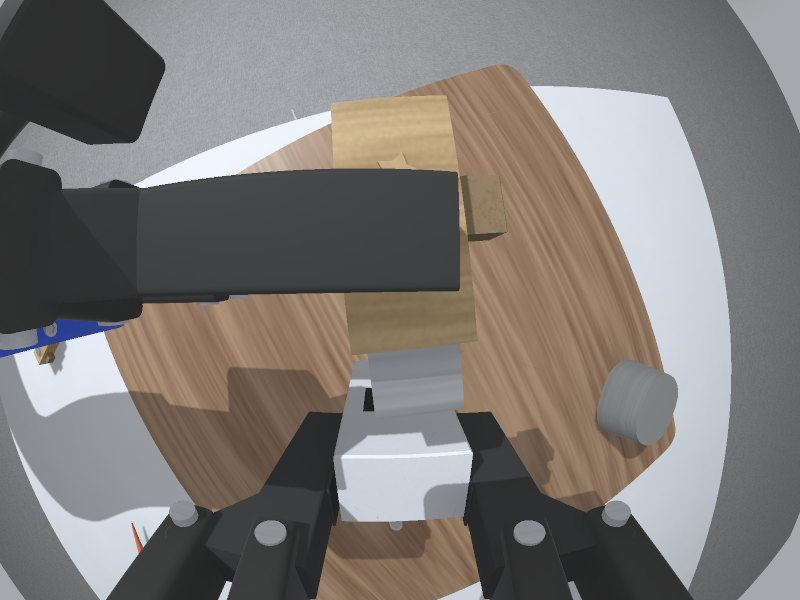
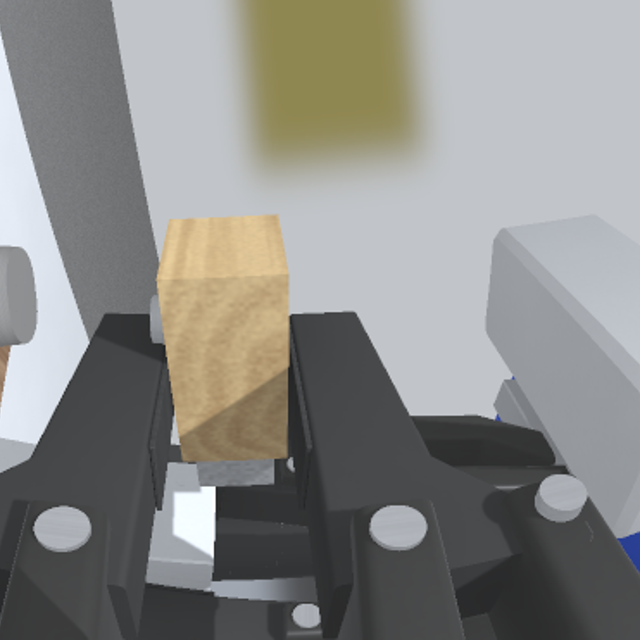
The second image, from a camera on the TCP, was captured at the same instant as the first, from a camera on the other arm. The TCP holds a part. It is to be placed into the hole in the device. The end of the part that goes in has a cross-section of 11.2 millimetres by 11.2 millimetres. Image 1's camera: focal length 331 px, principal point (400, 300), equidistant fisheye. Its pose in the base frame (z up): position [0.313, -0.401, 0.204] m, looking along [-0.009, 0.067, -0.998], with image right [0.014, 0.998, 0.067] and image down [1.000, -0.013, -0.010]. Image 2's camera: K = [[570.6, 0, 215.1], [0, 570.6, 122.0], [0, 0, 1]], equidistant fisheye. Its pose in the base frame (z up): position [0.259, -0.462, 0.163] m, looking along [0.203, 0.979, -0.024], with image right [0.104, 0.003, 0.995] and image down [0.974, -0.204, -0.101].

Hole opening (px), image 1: (391, 398)
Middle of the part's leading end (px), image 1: (416, 400)
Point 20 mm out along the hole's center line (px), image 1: (390, 309)
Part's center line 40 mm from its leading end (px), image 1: (388, 123)
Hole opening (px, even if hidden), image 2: (84, 503)
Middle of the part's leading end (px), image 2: (236, 460)
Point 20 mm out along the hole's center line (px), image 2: (76, 419)
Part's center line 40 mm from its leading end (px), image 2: (223, 245)
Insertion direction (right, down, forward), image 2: [-0.07, 0.98, 0.20]
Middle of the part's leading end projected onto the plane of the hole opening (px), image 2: (230, 504)
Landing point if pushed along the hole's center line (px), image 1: (415, 464)

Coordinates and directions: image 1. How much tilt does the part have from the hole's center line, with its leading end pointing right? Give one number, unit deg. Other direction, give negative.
5.6

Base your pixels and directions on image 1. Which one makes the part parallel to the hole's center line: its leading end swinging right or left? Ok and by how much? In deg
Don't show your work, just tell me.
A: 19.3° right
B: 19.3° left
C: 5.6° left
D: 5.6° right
C

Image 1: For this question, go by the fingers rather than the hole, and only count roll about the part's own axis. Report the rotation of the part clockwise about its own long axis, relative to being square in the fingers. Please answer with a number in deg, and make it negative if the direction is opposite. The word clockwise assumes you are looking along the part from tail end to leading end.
0.1

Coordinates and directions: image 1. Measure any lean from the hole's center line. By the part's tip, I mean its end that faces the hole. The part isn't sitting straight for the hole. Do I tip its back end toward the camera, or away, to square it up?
Toward

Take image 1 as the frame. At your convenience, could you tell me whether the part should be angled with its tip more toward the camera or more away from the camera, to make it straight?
Away

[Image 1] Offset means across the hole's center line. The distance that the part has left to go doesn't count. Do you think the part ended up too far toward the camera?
Yes

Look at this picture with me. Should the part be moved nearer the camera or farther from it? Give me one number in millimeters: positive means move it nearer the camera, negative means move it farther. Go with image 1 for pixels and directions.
-24.0 mm

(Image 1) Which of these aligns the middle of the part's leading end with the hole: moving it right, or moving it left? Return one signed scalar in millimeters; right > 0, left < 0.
-4.3

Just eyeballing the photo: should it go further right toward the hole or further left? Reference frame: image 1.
It should go further left.
